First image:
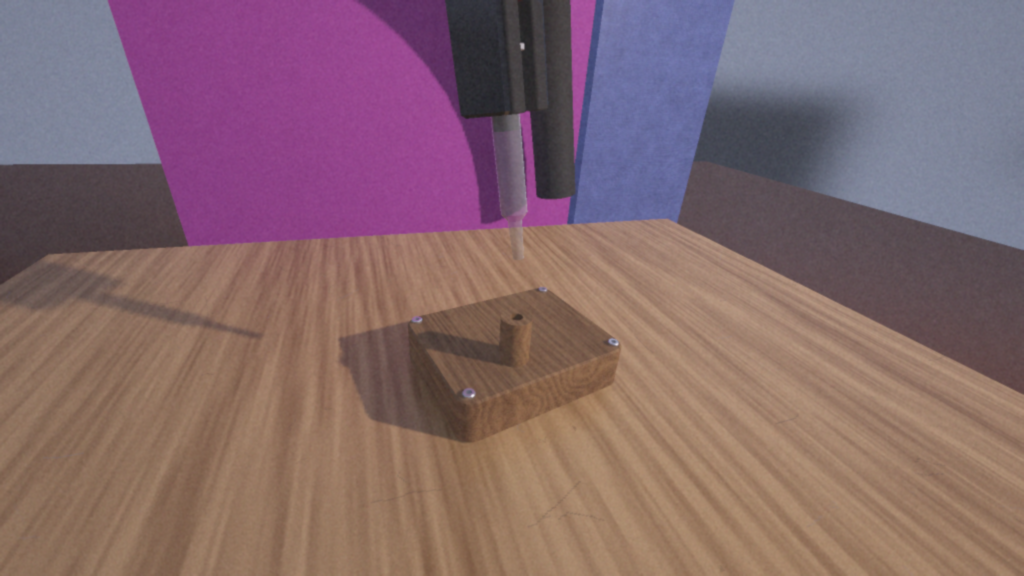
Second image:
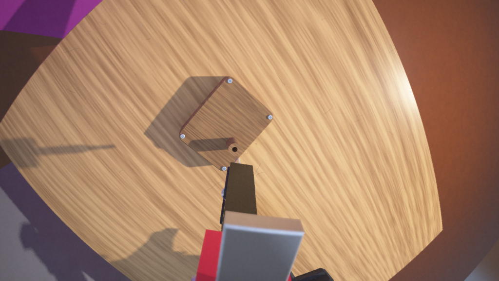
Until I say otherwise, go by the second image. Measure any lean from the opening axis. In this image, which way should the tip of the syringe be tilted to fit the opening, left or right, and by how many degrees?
Left, 9 degrees
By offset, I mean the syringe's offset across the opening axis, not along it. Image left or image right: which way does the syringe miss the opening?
Image left
